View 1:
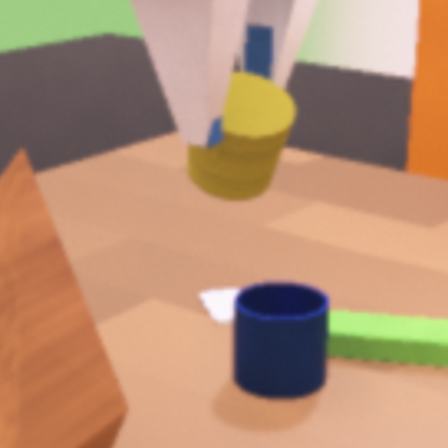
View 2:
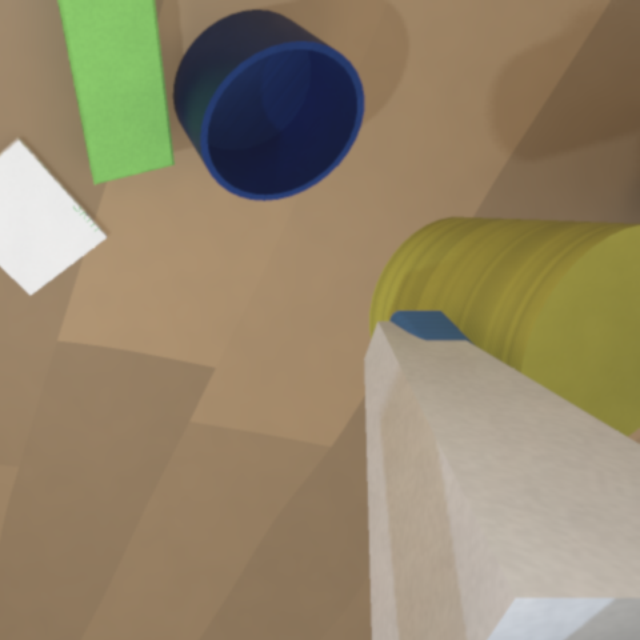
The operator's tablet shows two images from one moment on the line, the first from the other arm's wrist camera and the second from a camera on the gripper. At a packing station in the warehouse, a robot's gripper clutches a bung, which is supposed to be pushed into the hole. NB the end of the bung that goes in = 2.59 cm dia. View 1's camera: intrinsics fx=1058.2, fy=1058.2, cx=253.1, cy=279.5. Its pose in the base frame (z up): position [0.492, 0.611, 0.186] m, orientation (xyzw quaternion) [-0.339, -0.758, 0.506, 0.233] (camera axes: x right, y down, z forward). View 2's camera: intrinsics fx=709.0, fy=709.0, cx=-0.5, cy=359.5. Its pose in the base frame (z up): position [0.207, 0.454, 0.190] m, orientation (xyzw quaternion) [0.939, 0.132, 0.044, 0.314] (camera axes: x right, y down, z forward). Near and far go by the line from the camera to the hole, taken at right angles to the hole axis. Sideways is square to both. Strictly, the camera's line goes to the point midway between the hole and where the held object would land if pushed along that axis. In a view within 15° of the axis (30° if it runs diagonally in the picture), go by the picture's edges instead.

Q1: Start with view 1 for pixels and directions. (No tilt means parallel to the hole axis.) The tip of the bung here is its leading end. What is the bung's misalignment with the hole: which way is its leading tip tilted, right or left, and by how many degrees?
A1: Left, 10 degrees
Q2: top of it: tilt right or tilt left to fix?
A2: left
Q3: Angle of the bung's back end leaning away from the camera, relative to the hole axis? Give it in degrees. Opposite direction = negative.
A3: -23
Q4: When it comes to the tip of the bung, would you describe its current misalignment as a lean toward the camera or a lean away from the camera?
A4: Away
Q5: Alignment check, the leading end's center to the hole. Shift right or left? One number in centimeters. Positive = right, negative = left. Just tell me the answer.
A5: 1.55
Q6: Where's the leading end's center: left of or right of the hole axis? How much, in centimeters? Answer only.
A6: 1.55 cm left
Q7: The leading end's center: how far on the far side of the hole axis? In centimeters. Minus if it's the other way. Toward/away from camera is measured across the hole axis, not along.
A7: -0.64
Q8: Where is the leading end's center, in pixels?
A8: (229, 171)
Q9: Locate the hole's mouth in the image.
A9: (281, 299)
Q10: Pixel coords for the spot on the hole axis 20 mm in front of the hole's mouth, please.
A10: (282, 236)
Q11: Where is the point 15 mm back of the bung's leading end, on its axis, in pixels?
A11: (238, 129)
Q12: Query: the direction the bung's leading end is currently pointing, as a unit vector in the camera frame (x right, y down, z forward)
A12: [-0.18, 0.69, 0.70]
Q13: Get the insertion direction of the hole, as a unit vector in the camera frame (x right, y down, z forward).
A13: [-0.01, 0.93, 0.38]
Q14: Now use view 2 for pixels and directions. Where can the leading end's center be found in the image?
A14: (438, 301)
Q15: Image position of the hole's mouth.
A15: (281, 126)
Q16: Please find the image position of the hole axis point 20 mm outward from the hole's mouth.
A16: (321, 169)
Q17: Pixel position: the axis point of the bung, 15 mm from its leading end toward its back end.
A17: (539, 326)
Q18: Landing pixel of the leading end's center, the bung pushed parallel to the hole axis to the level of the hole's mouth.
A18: (331, 185)
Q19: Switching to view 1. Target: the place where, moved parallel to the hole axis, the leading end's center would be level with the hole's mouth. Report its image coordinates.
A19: (229, 307)
